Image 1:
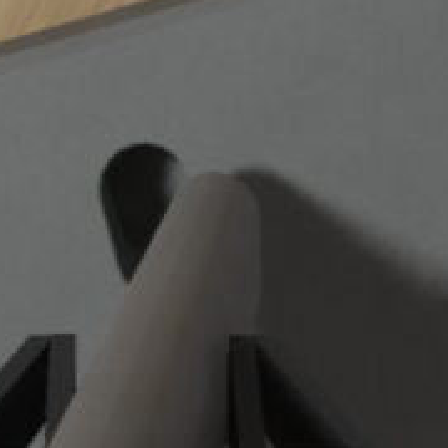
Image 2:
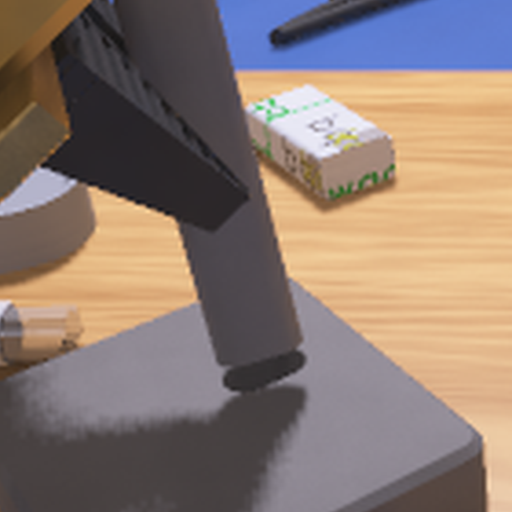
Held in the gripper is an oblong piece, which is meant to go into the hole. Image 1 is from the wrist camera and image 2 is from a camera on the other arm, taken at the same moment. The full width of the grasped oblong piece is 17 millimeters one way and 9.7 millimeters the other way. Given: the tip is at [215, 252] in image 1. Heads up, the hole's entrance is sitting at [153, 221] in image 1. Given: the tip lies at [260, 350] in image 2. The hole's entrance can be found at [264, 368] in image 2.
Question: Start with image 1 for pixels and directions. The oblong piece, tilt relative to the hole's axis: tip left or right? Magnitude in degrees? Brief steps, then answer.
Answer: Tip at [215, 252]
30 mm back along its center line: [171, 376]
If it were straight, that would be at [240, 358]
The difference has a component of 71.0 px left
At about 11.88 px/mm, that's 71.0 / 11.88 = 6.0 mm
Its rear end leans asin(6.0 / 30) = 12° that way, so its tip points right
Answer: Right, 12°

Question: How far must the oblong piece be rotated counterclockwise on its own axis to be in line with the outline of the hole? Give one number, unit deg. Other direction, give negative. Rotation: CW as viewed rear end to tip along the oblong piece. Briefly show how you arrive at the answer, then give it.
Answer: Across its tip, its midline runs from [170, 249] to [260, 255]
Matched to the hole, that would run from [172, 261] to [258, 242]
So it's rolled about 16° clockwise
Answer: 16

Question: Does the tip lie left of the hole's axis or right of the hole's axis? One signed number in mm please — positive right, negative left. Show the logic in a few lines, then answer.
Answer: Tip at [215, 252], hole at [153, 221]
Gap along the axis ≈ 8.8 mm
Pushed straight in, it lands at [209, 228]
Its miss has a component of 54.3 px right
Scale that way ≈ 8.79 px/mm
Offset = 54.3 / 8.79 = 6.2 mm
Answer: 6.2

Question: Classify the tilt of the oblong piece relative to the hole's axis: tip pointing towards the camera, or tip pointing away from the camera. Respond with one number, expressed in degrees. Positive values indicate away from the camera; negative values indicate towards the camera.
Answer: -1

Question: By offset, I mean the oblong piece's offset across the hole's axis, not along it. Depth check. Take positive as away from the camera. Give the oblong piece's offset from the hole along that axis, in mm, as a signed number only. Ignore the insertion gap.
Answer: +1.8

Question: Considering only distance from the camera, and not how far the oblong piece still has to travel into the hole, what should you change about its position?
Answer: Move it closer to the camera
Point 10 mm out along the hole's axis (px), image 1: [155, 247]
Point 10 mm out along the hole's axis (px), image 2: [256, 326]
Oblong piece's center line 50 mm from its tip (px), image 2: [190, 94]
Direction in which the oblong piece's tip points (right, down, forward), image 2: [0.20, 0.90, 0.40]
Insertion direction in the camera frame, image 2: [0.09, 0.83, 0.56]
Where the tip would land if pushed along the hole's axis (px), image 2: [267, 387]

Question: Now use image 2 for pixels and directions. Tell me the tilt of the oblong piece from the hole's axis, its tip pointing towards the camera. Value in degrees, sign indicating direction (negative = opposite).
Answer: 11

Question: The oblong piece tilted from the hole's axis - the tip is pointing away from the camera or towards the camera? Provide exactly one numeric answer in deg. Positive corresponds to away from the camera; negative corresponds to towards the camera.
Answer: -11

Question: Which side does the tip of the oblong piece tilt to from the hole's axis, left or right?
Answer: Right

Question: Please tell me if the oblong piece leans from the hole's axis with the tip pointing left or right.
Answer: Right

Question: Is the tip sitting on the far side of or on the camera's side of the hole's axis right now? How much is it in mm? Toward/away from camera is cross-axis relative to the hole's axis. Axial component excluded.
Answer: Camera's side, 6.4 mm
